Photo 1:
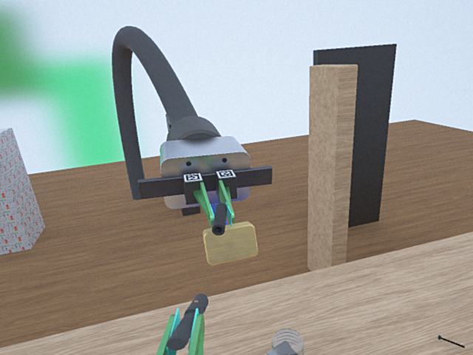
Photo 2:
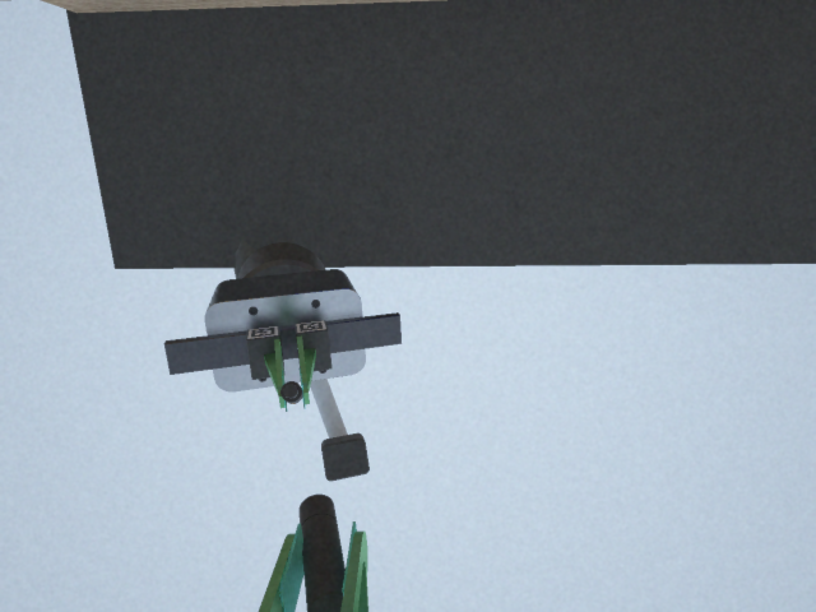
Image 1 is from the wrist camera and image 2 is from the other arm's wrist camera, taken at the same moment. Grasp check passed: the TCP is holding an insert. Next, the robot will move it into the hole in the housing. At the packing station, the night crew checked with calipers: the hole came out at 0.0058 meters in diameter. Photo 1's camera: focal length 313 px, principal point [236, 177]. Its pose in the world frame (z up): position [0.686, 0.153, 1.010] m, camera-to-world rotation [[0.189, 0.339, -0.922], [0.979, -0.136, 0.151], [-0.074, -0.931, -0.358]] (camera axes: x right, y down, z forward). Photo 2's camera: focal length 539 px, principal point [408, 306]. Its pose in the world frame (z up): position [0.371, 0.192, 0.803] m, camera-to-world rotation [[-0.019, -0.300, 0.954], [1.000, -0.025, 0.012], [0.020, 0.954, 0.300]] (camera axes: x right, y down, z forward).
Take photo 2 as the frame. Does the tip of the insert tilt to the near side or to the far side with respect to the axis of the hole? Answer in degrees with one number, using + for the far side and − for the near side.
-31.5
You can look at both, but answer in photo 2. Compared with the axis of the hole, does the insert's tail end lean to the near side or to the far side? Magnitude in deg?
31.5° to the far side
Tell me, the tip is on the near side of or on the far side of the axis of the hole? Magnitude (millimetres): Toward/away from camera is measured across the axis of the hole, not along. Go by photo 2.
4.3 mm to the near side
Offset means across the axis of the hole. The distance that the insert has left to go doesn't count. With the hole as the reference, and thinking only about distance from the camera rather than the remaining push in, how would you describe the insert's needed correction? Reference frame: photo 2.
Further from the camera
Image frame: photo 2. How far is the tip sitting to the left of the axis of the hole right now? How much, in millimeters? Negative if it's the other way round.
+3.9
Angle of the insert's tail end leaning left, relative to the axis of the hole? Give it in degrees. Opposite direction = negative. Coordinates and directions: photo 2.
-1.0
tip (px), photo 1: [202, 298]
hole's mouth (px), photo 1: [218, 230]
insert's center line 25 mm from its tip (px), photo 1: [194, 312]
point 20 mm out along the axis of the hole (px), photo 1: [215, 247]
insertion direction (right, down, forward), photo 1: [0.03, -0.40, 0.91]
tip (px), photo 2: [290, 390]
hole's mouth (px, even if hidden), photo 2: [316, 508]
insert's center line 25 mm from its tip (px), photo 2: [292, 394]
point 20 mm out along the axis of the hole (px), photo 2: [310, 463]
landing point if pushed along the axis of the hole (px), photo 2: [300, 498]
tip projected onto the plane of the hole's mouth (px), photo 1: [213, 235]
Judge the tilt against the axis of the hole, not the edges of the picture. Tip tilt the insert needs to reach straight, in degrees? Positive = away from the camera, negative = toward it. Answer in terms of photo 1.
-31.0°
